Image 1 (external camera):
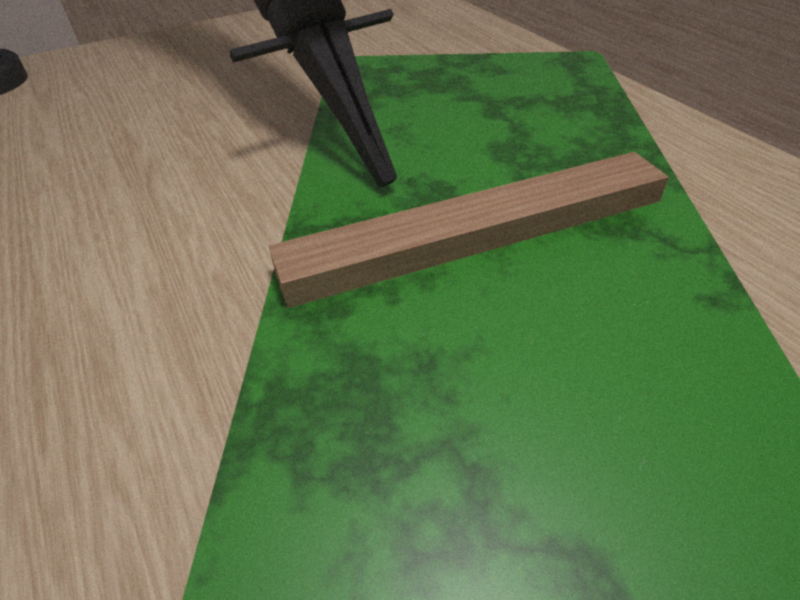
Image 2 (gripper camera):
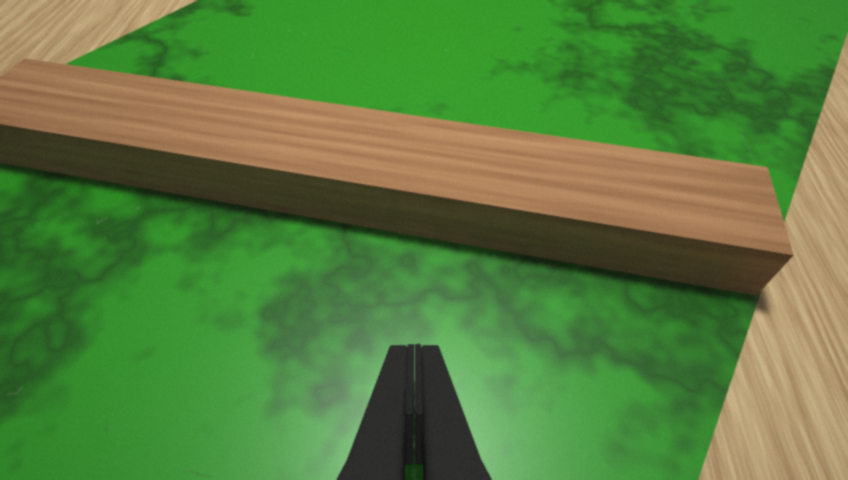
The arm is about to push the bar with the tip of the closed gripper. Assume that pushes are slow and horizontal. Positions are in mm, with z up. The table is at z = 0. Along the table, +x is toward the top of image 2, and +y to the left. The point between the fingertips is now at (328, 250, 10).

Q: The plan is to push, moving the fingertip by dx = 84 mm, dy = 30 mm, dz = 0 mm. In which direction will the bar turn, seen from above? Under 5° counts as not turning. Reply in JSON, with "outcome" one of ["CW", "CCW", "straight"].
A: {"outcome": "straight"}

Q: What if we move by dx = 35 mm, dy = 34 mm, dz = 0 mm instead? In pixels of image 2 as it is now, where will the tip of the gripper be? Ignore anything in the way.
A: (304, 257)
